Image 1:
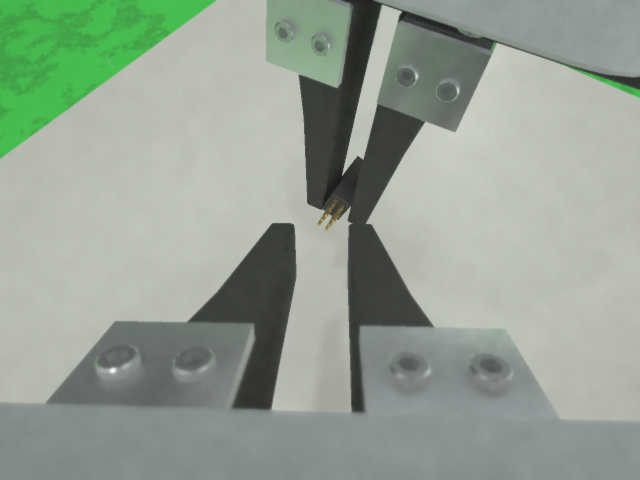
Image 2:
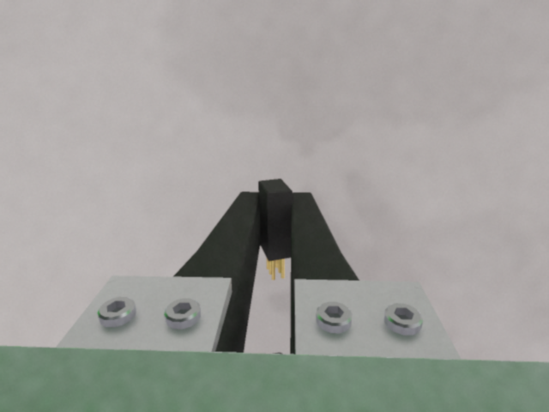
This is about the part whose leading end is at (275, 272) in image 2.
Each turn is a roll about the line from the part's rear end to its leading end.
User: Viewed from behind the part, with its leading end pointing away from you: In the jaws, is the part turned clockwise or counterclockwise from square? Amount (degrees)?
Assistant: counterclockwise, 18.7°
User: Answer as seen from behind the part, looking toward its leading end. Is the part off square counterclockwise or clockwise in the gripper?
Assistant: counterclockwise
